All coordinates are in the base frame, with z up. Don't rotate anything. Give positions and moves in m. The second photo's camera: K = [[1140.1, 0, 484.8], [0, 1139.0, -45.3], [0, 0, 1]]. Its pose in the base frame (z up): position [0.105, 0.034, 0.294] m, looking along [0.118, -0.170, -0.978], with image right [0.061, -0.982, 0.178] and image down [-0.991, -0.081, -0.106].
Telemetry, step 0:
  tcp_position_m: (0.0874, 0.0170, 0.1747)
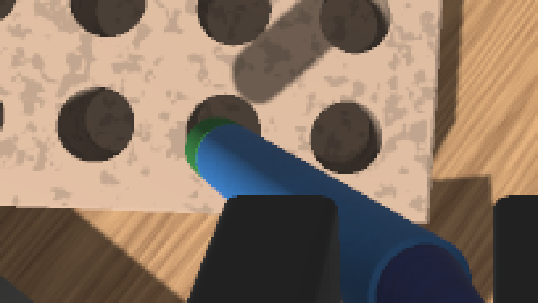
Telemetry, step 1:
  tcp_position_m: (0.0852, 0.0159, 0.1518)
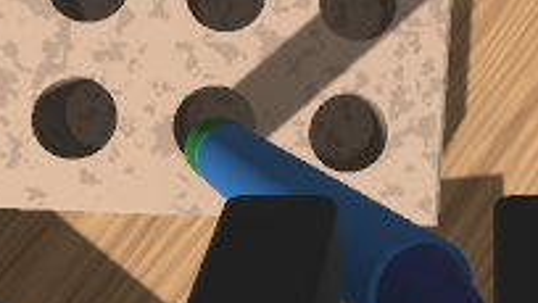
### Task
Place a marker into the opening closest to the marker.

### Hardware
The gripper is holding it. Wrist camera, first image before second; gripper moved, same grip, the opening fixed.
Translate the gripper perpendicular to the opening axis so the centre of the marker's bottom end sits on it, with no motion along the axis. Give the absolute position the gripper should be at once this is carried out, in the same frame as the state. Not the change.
(0.0895, 0.0165, 0.1518)
